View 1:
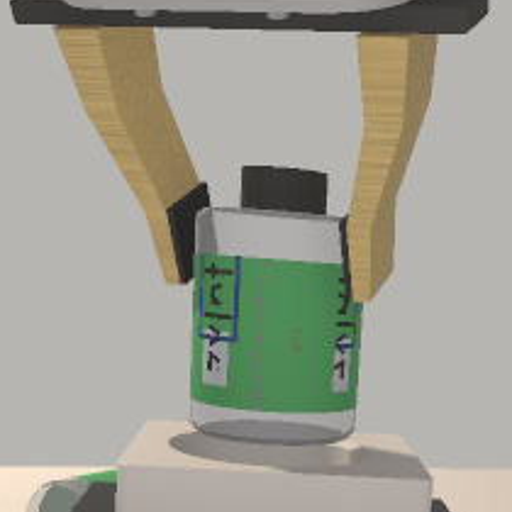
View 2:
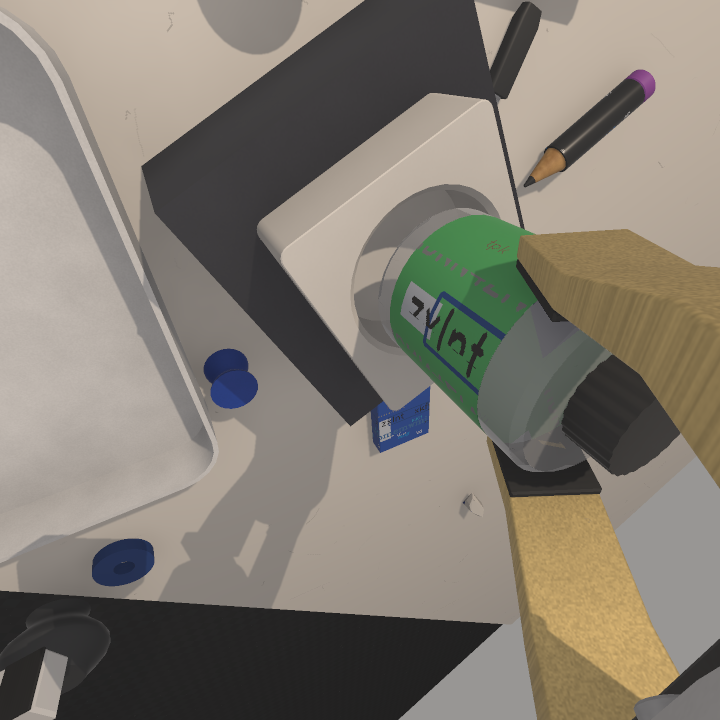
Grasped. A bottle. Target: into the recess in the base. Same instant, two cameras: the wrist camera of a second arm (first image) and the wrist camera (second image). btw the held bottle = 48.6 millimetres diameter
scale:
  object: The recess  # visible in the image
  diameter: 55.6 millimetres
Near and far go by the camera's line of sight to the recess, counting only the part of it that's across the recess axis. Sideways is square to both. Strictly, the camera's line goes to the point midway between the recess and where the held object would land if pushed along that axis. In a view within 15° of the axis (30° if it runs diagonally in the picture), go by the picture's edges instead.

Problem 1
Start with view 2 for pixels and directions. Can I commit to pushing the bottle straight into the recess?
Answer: Yes. It's lined up and straight, so guide it straight in.
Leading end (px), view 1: (272, 431)
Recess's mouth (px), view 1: (270, 446)
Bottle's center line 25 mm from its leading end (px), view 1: (276, 347)
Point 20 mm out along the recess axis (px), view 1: (274, 379)
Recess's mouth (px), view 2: (432, 278)
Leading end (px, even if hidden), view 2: (441, 283)
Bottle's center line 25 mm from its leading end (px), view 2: (492, 317)
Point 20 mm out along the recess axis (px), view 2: (469, 304)
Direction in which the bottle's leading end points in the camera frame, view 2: [-0.43, -0.52, 0.74]
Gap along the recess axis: 4 mm
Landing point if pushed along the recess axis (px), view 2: (434, 277)
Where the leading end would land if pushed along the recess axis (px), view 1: (271, 446)
